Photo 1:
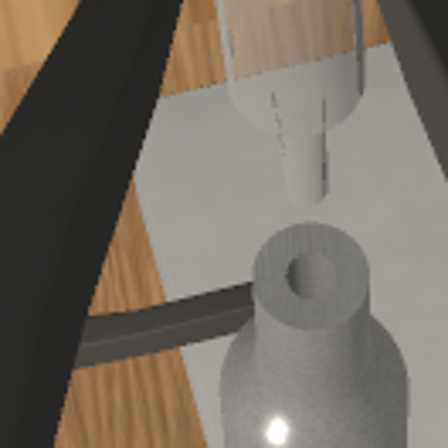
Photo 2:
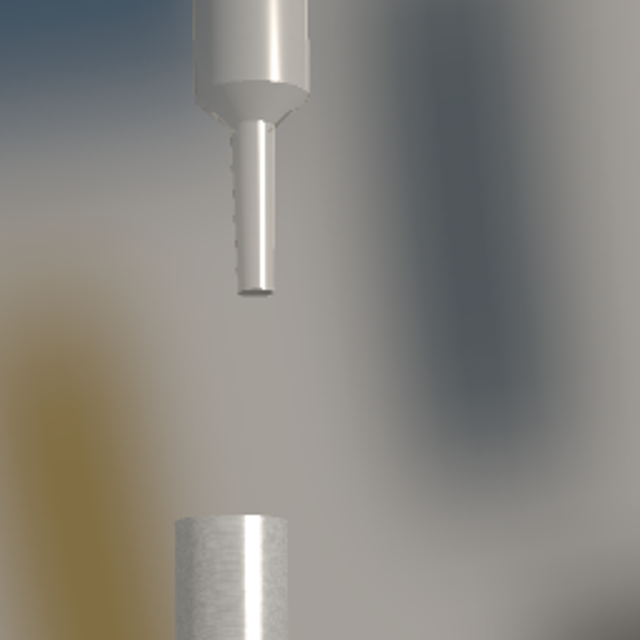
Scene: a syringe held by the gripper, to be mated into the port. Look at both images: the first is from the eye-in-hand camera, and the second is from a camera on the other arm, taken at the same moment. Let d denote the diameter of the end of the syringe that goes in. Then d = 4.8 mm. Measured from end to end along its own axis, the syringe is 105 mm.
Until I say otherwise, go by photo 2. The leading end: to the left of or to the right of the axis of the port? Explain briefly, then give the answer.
Leading end at [255, 292], port at [231, 522]
Gap along the axis ≈ 24.1 mm
Pushed straight in, it lands at [257, 521]
Its miss has a component of 26.3 px to the right
Scale that way ≈ 9.44 px/mm
Offset = 26.3 / 9.44 = 2.8 mm
So: Right

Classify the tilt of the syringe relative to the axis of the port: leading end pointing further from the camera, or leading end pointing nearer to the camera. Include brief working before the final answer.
Leading end at [255, 292]
20 mm back along its center line: [251, 100]
If it were straight, that would be at [254, 102]
The difference has a component of 2.2 px nearer to the camera
At about 3.32 px/mm, that's 2.2 / 3.32 = 0.7 mm
Its rear end leans asin(0.7 / 20) = 2° that way, so its leading end points further from the camera
So: Further
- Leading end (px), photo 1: [307, 188]
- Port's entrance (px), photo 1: [311, 275]
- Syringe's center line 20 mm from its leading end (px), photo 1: [296, 77]
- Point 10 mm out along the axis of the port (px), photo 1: [309, 230]
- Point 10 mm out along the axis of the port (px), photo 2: [230, 427]
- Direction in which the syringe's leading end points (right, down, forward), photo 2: [0.02, 1.00, 0.05]
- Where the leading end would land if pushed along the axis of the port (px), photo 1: [310, 301]
